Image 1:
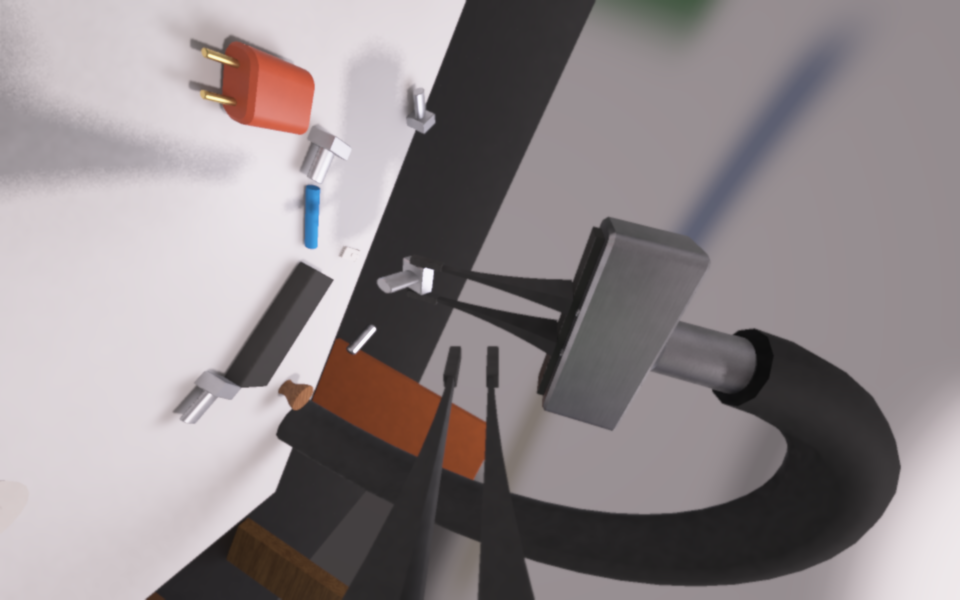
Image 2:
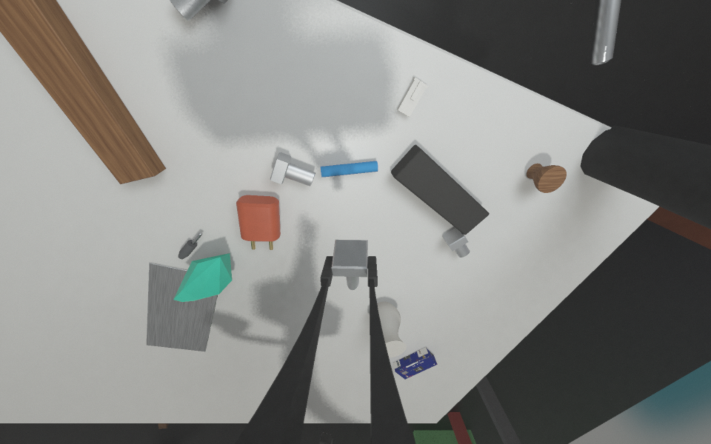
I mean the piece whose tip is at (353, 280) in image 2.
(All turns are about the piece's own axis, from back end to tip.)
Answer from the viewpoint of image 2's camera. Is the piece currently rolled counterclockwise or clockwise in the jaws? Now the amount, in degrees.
Clockwise, 1 deg

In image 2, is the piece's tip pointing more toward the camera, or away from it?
Away
